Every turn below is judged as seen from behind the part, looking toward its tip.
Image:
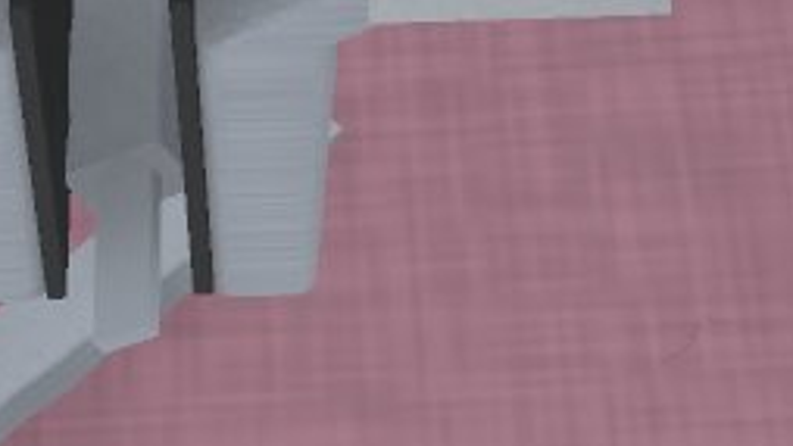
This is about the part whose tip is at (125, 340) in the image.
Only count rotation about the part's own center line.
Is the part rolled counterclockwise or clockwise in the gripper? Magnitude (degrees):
Clockwise, 27°
